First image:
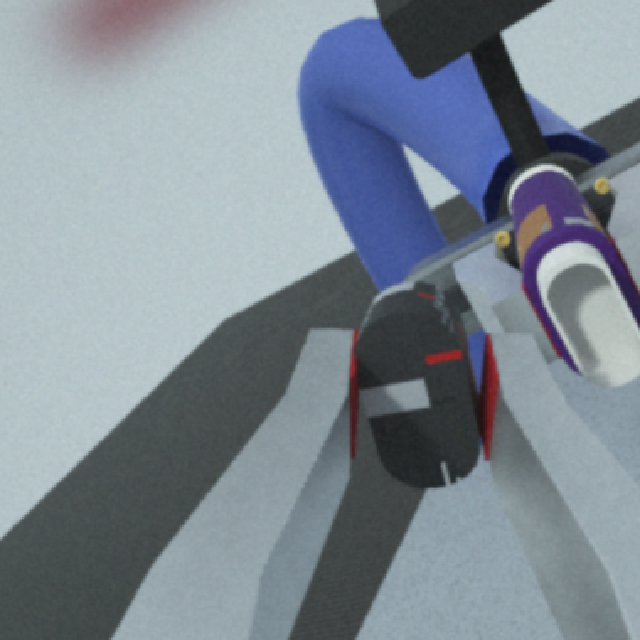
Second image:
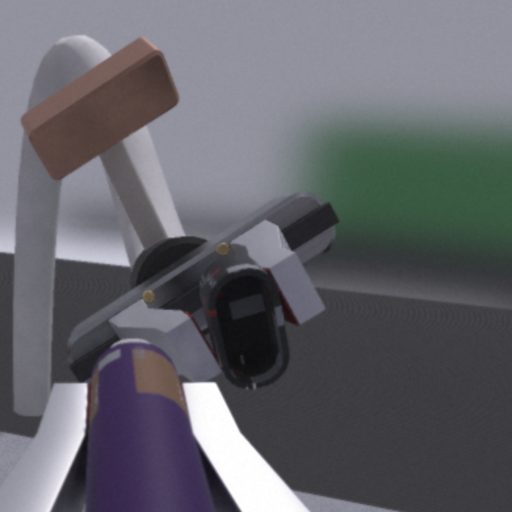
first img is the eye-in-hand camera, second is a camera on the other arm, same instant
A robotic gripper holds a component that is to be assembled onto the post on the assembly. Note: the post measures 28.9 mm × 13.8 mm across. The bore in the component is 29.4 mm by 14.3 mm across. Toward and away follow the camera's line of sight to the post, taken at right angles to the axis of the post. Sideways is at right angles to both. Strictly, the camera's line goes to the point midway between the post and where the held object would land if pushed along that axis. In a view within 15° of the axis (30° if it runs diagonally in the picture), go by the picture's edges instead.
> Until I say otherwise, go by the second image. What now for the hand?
Roll the component 16.9° anticlockwise, as seen from its back end. Move the component 33.0 mm to the left. Then push it straight on.
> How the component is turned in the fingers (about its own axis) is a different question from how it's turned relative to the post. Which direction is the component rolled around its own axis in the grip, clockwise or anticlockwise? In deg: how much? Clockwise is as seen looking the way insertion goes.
15.1° anticlockwise
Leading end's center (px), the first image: (424, 365)
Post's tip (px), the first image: (595, 323)
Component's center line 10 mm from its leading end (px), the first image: (420, 388)
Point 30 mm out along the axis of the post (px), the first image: (620, 388)
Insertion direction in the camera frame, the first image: [0.08, -0.40, 0.91]
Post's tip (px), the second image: (131, 394)
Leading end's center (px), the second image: (249, 331)
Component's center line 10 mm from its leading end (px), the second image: (242, 320)
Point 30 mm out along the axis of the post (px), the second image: (127, 352)
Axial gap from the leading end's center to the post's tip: 12.1 mm
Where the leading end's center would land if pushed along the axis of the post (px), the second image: (260, 347)
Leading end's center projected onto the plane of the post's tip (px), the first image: (427, 342)
